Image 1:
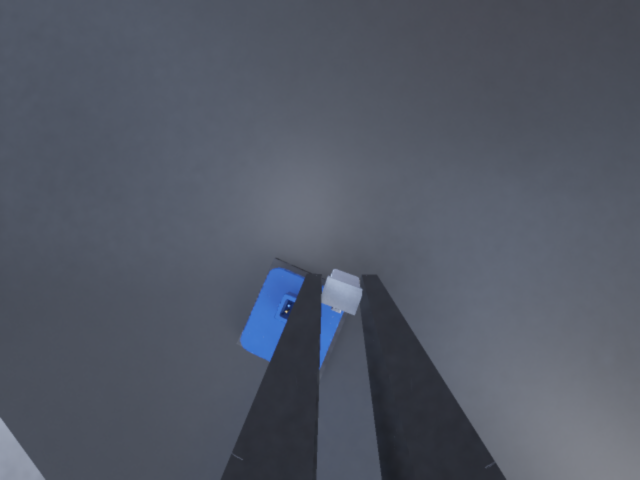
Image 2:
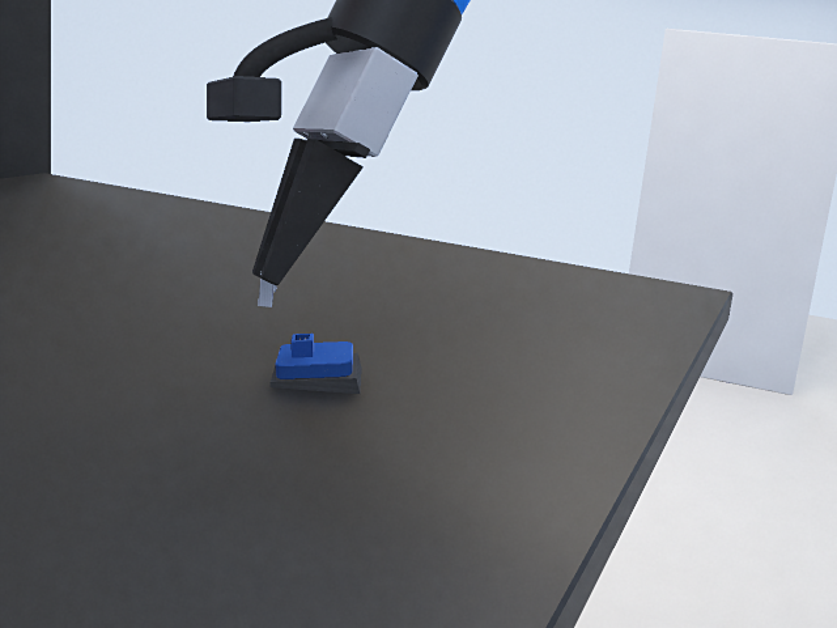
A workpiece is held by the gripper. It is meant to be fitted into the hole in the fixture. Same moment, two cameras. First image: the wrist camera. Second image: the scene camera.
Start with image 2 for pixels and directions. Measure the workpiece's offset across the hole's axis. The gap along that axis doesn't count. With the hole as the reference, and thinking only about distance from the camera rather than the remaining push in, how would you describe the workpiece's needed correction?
Closer to the camera

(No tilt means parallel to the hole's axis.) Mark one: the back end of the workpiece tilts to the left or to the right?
right

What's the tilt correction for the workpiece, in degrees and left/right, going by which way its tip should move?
9.5° right

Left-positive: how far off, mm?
21.0 mm

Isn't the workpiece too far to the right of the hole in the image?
No

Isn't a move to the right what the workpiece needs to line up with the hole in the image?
Yes
